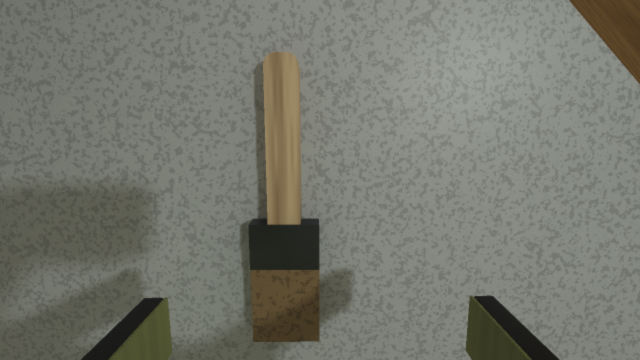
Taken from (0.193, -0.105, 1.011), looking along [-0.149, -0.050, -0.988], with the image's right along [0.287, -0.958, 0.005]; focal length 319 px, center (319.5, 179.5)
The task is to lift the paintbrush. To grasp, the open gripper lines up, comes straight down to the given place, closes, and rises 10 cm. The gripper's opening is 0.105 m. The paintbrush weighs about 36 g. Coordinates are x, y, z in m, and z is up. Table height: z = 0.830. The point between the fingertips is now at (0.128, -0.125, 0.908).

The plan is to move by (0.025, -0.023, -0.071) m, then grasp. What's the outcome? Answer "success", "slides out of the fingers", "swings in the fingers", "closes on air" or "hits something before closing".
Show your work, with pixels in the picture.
Open fingertips: (278, 220) and (463, 219)
Their height above the table: 0.006 m
Way in: a finger hits the paintbrush at (276, 241).
Answer: hits something before closing

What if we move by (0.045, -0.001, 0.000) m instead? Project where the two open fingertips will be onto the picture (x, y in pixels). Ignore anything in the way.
(202, 207) and (517, 206)
